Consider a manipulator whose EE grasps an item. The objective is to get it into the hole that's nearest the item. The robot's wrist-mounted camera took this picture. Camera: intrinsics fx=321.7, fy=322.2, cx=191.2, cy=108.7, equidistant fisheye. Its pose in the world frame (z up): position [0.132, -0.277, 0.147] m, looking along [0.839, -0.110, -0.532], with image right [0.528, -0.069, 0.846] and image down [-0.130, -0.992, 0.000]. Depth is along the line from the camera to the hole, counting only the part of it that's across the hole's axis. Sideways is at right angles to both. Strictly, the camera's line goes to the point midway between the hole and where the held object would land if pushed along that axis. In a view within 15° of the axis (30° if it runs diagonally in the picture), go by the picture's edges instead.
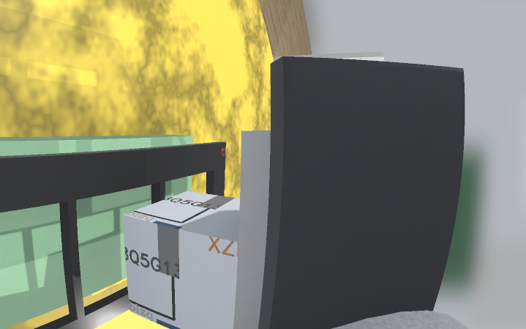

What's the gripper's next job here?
Roll the item 3 degrees clockwise, as seen from its back end. Shift the item 3.6 mm down in the image and 6.2 mm toward the camera. Then push it straight in.
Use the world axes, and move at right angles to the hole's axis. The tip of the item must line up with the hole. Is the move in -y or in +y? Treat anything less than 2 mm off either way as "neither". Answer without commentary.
neither
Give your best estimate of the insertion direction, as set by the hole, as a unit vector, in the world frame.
[0.00, 0.00, -1.00]
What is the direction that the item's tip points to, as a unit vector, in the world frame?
[0.00, 0.00, -1.00]
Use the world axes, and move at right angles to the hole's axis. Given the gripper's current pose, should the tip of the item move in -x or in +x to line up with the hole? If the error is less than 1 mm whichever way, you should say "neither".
-x
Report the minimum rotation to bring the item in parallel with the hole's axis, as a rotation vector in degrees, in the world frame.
[0, 0, 0]
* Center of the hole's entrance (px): [124, 246]
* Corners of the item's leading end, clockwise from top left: [122, 214], [187, 190], [187, 271], [129, 311]
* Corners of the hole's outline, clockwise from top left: [76, 199], [160, 182], [160, 276], [84, 315]
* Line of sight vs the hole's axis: 50 degrees
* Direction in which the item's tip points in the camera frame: [-0.85, 0.00, 0.53]
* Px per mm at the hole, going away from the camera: 1.6
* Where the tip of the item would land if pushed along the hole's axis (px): [136, 241]
